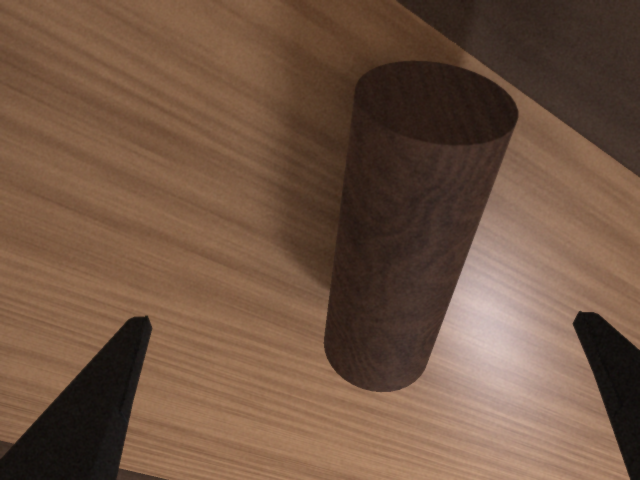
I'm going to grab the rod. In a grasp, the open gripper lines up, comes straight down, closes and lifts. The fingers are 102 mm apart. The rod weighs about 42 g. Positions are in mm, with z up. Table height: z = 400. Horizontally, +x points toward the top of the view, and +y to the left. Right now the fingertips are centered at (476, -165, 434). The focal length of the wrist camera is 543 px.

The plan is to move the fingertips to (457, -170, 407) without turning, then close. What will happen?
It's held firmly, and lifts cleanly.
